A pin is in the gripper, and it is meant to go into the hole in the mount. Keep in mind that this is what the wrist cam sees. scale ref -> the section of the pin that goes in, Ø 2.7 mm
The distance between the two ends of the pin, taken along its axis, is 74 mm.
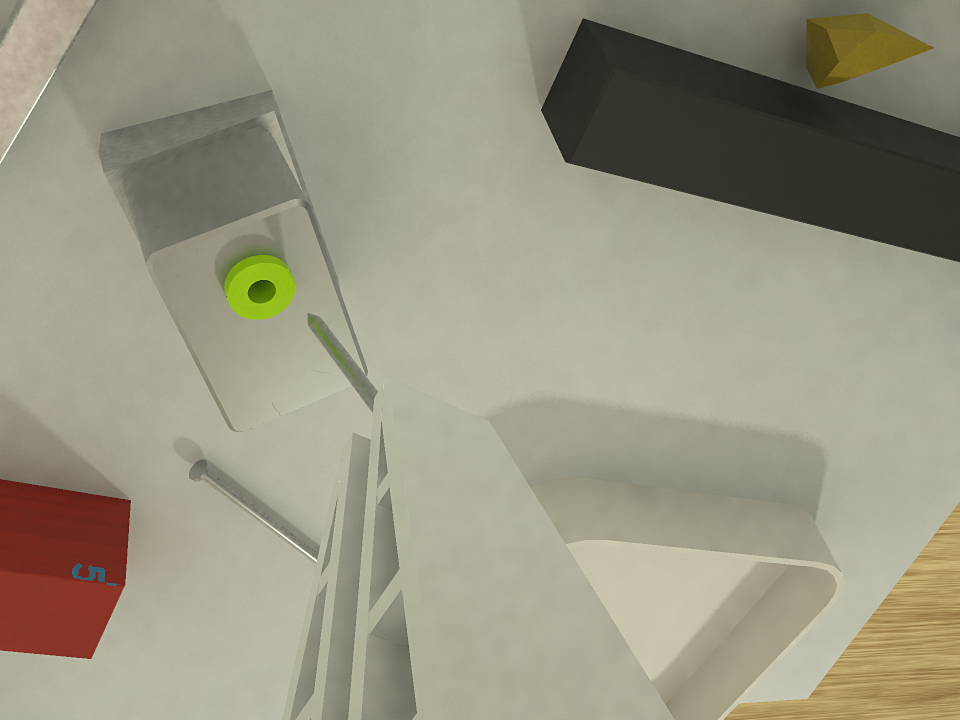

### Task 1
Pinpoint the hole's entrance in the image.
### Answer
(261, 291)
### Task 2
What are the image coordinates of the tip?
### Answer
(308, 313)
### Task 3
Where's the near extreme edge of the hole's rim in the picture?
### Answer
(257, 281)
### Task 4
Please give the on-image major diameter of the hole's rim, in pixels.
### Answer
29
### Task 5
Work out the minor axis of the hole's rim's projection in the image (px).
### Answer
23
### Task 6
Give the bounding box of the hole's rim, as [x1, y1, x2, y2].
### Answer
[247, 279, 275, 303]
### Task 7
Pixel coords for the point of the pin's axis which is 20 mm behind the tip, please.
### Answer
(344, 361)
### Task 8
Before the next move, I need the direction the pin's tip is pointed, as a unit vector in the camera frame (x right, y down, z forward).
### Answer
[-0.43, -0.43, 0.79]
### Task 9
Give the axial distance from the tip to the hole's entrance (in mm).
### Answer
2.6
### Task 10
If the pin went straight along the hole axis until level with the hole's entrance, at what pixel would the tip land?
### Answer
(304, 305)
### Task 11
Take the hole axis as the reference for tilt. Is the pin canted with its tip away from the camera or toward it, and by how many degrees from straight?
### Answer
Tip away from the camera, 10°
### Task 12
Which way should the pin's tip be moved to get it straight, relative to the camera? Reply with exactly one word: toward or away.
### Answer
toward
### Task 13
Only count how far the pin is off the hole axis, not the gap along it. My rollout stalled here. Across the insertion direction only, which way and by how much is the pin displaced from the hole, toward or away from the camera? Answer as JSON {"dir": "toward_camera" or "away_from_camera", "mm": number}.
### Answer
{"dir": "away_from_camera", "mm": 6.5}
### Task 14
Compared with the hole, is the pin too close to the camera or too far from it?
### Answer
Too far
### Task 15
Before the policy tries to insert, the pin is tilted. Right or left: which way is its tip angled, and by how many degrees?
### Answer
Left, 6 degrees
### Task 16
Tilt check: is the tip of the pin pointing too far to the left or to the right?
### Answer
left
